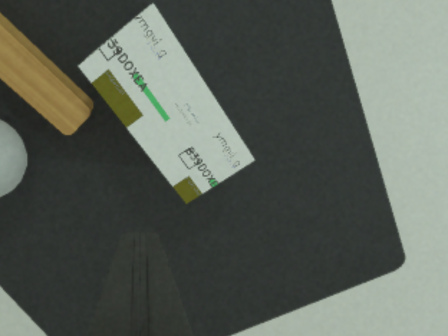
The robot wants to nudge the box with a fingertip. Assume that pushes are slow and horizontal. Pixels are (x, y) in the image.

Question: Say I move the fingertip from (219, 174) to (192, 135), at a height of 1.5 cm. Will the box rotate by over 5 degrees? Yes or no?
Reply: No
